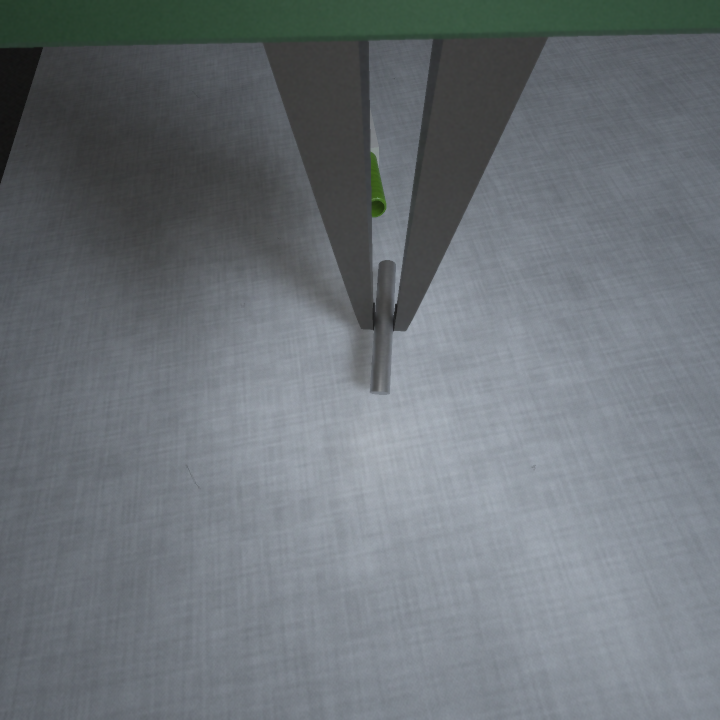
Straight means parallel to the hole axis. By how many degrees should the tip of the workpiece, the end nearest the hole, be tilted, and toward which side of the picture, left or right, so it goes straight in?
12° to the left

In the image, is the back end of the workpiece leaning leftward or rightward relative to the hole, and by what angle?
Leftward, 12°

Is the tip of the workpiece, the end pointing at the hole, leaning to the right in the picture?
Yes
